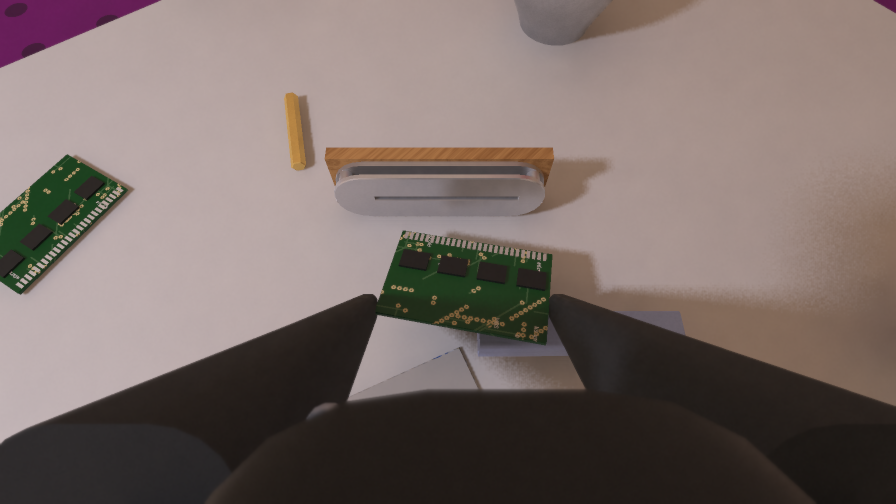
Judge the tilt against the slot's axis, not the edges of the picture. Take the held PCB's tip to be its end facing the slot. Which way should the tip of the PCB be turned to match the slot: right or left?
Left
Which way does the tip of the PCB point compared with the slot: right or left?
Right
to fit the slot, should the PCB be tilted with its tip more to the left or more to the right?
left
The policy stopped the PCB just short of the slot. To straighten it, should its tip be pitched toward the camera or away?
Its tip should be pitched toward the camera.
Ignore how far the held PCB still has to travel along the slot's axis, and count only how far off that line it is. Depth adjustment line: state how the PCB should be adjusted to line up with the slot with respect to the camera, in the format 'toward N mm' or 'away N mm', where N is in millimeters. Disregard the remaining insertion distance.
away 2.6 mm
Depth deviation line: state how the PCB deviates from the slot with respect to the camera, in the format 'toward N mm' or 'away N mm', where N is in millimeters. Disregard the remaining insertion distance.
toward 2.6 mm
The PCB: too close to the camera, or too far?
Too close
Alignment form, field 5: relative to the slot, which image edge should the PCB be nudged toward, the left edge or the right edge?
Left edge
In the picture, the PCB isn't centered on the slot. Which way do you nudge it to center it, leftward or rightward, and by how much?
Leftward, 11.4 mm
